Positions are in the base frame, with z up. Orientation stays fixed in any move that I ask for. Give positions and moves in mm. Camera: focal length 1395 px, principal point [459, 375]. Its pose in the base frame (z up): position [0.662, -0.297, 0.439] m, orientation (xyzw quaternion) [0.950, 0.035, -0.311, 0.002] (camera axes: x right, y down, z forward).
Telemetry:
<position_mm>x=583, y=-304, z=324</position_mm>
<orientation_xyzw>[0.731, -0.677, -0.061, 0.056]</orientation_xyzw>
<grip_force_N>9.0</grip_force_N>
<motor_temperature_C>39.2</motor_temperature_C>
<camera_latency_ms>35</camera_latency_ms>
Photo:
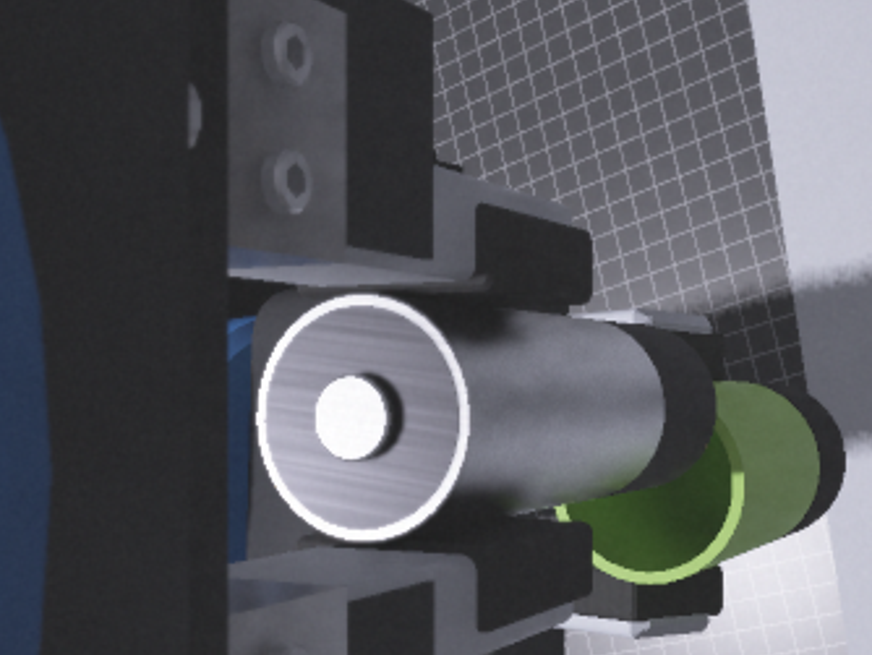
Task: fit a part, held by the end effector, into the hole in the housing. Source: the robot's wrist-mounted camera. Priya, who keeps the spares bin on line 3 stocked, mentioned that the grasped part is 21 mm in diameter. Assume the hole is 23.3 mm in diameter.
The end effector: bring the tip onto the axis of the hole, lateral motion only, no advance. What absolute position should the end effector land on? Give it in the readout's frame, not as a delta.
x=584, y=-314, z=324
